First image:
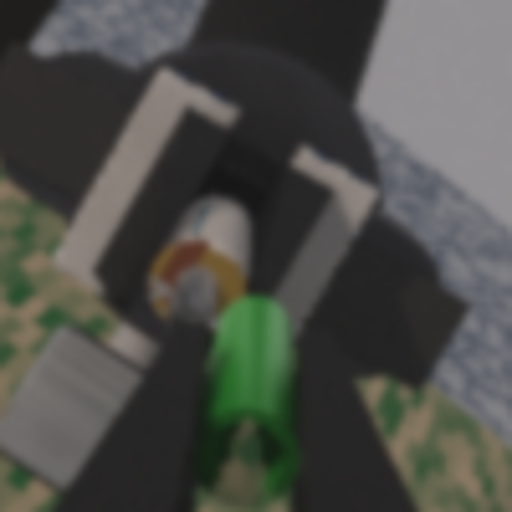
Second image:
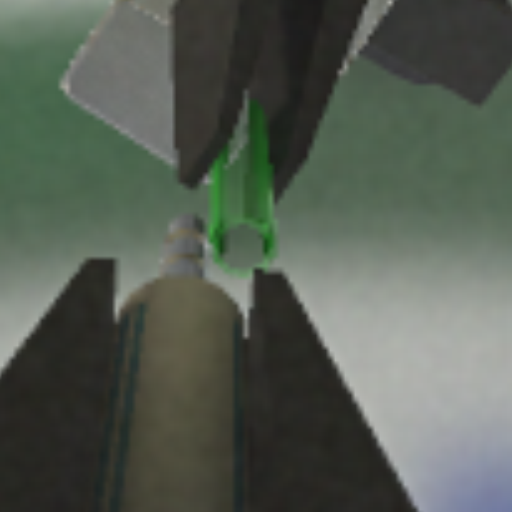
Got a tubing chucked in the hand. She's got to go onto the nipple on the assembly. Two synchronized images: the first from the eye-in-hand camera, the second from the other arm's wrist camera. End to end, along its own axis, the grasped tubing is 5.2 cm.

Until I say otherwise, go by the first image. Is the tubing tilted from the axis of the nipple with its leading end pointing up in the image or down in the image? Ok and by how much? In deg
0°
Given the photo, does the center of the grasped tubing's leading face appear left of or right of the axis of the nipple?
Right
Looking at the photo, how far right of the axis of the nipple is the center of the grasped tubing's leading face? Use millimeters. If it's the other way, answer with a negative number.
+8.4
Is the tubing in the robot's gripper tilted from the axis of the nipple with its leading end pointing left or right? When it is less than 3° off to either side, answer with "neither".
neither
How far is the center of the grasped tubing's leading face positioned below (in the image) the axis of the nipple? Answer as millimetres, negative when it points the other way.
-0.5
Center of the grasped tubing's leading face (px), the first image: (254,332)
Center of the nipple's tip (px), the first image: (185,324)
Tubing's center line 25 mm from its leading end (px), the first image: (251,381)
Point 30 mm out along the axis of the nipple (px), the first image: (166,380)
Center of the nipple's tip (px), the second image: (187,231)
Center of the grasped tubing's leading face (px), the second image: (243,247)
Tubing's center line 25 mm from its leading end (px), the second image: (241,179)
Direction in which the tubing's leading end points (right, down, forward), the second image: [-0.04, 0.25, -0.97]
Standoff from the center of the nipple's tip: 7.4 mm
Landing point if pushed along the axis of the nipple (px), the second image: (243,271)
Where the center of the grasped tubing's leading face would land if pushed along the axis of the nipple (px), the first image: (255,320)
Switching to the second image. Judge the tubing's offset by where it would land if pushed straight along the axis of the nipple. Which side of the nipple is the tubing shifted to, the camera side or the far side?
The far side, 5.0 mm.
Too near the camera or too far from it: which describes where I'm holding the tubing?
Too far from it.
